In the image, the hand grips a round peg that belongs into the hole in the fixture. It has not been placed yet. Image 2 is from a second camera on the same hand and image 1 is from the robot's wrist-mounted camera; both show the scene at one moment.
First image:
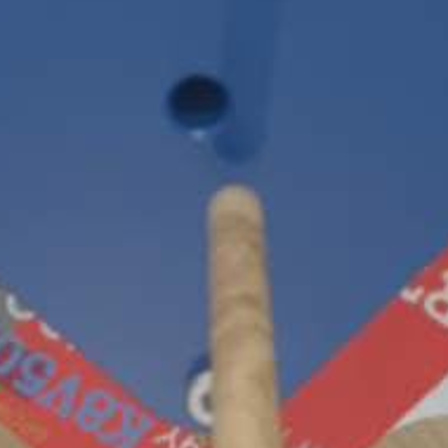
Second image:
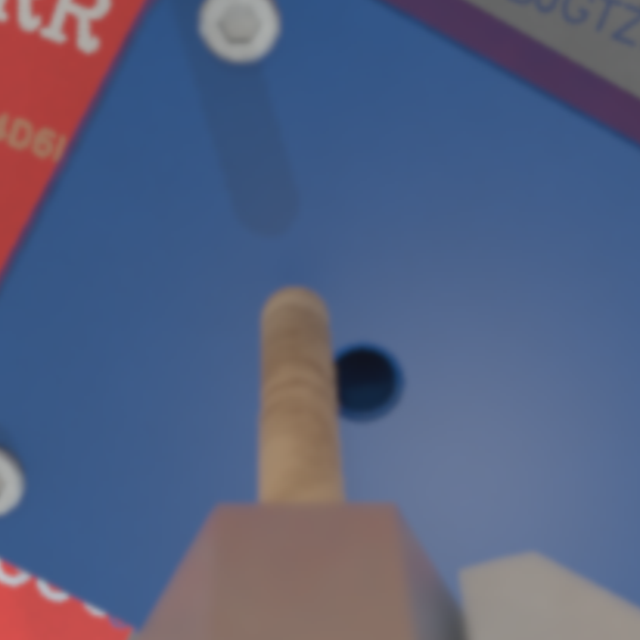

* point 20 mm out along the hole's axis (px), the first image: [202, 234]
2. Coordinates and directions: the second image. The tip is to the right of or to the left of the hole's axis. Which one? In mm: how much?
left, 4.2 mm
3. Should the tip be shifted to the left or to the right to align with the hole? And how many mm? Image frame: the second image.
right, 4.2 mm
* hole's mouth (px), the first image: [198, 106]
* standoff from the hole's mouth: 4.2 mm
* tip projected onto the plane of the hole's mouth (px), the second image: [295, 298]
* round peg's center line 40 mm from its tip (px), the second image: [304, 573]
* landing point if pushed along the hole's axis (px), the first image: [232, 183]
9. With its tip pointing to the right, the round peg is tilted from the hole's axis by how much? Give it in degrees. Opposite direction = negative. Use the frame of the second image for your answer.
-1
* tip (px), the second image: [295, 317]
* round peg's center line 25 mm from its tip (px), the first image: [244, 406]
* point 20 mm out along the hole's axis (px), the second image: [373, 497]
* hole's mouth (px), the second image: [362, 382]
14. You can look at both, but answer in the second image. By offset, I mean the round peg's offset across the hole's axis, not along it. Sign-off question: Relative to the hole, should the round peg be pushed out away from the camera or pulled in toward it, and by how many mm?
Out away from the camera, 6.2 mm
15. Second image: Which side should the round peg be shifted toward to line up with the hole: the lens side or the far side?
the far side
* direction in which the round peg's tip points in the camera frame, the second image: [0.04, -0.32, 0.95]
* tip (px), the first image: [234, 209]
